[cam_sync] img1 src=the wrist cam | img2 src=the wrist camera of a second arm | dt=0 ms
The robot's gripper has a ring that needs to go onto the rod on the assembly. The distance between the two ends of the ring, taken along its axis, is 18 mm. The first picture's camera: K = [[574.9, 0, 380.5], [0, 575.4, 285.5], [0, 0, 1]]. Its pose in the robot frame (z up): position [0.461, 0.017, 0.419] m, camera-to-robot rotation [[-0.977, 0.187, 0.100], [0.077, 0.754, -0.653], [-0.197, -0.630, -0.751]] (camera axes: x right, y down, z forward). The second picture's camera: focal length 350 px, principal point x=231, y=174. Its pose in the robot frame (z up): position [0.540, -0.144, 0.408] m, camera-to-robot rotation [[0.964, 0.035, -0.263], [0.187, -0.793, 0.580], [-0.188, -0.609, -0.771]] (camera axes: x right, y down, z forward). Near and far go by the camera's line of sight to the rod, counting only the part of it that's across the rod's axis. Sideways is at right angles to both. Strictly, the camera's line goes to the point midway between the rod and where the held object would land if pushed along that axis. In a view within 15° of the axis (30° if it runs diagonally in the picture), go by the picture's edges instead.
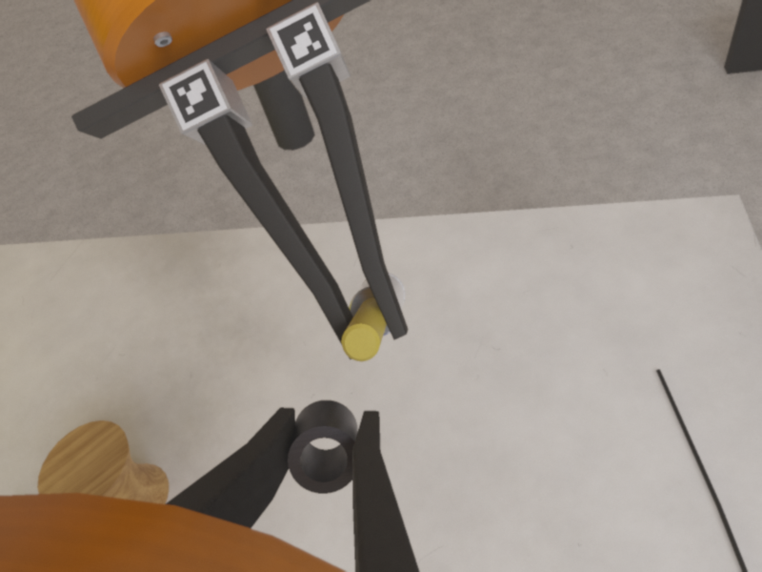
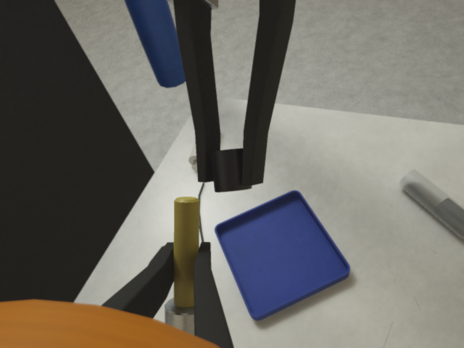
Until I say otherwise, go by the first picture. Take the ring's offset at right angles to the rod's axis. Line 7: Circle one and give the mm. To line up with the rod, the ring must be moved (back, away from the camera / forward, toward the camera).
Forward, toward the camera, 25.7 mm

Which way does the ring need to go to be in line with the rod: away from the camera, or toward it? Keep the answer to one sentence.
It needs to go toward the camera.

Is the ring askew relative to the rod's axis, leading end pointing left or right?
Left

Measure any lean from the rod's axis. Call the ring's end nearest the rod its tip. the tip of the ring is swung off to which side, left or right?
left

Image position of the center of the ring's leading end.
x=325, y=429

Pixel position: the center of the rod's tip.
x=360, y=343

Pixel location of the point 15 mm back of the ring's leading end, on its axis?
x=324, y=454

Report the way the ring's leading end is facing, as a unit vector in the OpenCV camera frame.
[-0.07, -0.16, 0.99]

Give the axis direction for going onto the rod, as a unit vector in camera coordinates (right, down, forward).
[0.07, -0.14, 0.99]

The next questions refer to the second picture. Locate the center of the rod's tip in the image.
x=186, y=198

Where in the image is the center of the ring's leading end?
x=233, y=190

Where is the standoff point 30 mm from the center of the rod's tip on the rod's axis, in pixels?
x=187, y=124

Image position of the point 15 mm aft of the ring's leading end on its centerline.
x=229, y=157

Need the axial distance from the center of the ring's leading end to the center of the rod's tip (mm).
1.3 mm

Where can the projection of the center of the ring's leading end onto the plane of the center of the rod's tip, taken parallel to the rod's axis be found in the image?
x=233, y=193

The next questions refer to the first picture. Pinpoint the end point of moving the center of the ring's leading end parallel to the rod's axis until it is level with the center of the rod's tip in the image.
x=326, y=427
